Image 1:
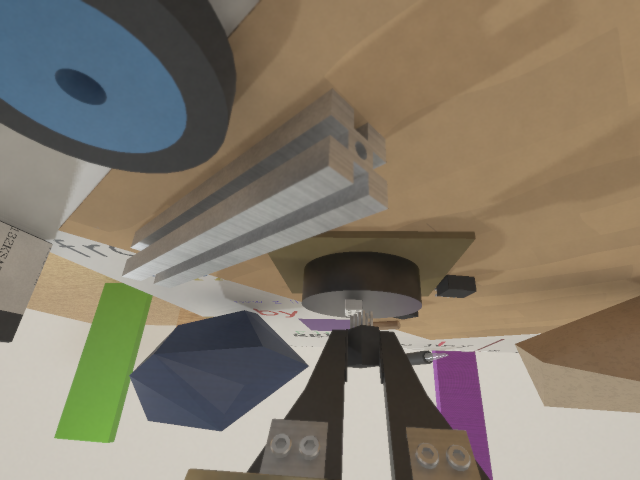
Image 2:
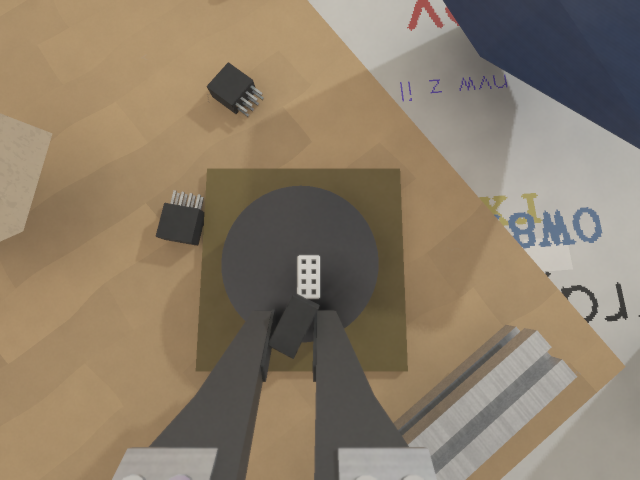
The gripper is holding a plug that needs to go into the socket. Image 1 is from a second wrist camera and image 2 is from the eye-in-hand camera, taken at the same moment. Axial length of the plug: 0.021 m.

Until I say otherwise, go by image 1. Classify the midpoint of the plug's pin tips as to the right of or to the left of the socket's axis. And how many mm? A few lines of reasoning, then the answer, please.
Tip at (361, 313), socket at (353, 313)
Gap along the axis ≈ 3.1 mm
Pushed straight in, it lands at (360, 306)
Its miss has a component of 7.2 px to the right
Scale that way ≈ 2.26 px/mm
Offset = 7.2 / 2.26 = 3.2 mm
Answer: right, 3.2 mm
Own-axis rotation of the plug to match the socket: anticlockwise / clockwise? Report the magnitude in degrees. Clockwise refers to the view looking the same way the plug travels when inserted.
anticlockwise, 27 deg
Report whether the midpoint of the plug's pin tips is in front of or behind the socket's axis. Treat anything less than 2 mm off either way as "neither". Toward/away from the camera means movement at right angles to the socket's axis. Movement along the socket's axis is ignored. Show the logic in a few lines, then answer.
Tip at (361, 313), socket at (353, 313)
Gap along the axis ≈ 3.1 mm
Pushed straight in, it lands at (360, 306)
Its miss has a component of 7.0 px toward the viewer
Scale that way ≈ 0.5 px/mm
Offset = 7.0 / 0.5 = 14.0 mm
Answer: in front
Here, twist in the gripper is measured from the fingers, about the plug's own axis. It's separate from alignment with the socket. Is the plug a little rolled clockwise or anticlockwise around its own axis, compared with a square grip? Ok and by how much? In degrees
clockwise, 27 deg
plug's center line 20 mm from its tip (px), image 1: (361, 364)
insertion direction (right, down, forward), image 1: [0.05, -0.91, 0.41]
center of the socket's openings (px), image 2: (308, 276)
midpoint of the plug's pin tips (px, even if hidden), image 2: (299, 318)
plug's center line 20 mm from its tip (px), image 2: (293, 326)
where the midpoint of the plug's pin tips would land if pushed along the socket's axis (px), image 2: (299, 318)
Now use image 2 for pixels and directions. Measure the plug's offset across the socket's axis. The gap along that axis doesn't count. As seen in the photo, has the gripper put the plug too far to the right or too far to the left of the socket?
It has put it too far to the left.
